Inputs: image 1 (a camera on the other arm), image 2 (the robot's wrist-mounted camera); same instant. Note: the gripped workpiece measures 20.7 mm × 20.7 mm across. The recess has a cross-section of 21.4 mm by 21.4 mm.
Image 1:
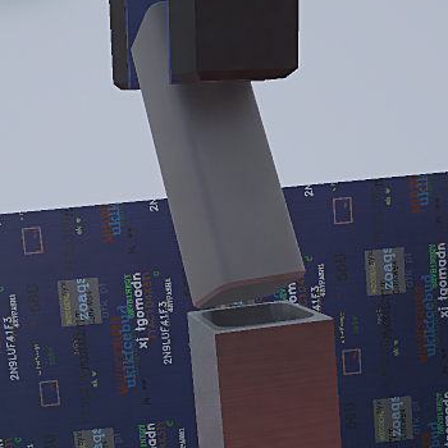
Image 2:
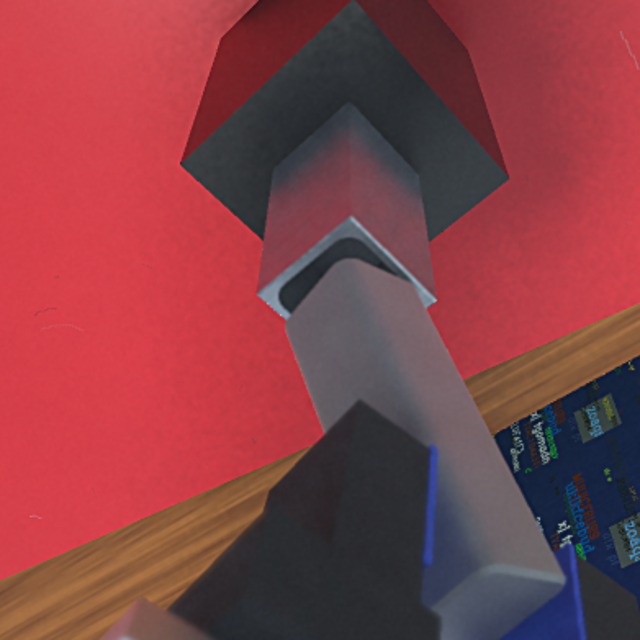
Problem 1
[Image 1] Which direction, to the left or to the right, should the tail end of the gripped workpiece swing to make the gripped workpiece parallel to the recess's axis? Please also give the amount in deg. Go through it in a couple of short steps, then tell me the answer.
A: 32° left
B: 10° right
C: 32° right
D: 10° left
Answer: Tip at (248, 292)
50 mm back along its center line: (194, 90)
If it were straight, that would be at (230, 58)
The difference has a component of 40.5 px to the left
At about 4.51 px/mm, that's 40.5 / 4.51 = 9.0 mm
Its tail end leans asin(9.0 / 50) = 10° that way, so its tip points to the right
So: B
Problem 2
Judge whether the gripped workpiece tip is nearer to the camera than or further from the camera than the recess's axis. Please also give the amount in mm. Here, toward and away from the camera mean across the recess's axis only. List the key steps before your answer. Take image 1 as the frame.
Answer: Image 1: tip at (248, 292), recess at (254, 314)
Image 2: tip at (349, 306), recess at (347, 298)
Let g be the gap along the axis, d the offset away from image 1's camera, and s the offset to the right in image 1
s ≈ -1.0 mm
In image 1 it looks 4.7 mm out along the axis: 0.98 g + 0.19 d = 4.7
In image 2 it looks 1.5 mm out along the axis: 0.52 g + 0.77 d + 0.36 s = 1.5
Solving: g = 5.0 mm, d = -0.9 mm
So: 0.9 mm nearer
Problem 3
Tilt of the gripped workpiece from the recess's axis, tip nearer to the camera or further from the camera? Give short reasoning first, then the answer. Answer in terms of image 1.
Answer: If it were straight, the gripped workpiece would be seen about 81° from end-on
It's seen about 99° from end-on
Its tail end leans 99 - 81 = 18° further from the camera, so its tip points nearer to the camera
So: Nearer
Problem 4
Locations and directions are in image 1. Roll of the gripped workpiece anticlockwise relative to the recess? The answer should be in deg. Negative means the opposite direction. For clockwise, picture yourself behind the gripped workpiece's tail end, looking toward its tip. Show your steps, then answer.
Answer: Across its tip, its midline runs from (209, 299) to (286, 286)
Matched to the recess, that would run from (207, 301) to (289, 284)
So it's rolled about 10° anticlockwise
So: +10
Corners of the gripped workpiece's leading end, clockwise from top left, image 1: (194, 309), (225, 288), (307, 274), (268, 296)
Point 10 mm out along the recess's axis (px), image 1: (251, 269)
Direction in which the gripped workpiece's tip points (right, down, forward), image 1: [0.22, 0.95, -0.23]
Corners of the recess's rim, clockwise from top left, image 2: (269, 296), (350, 229), (423, 301), (344, 361)
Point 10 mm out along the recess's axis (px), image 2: (347, 326)
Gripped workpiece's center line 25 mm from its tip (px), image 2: (392, 402)
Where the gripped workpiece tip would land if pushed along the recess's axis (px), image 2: (349, 292)
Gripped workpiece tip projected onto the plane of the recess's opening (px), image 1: (250, 315)
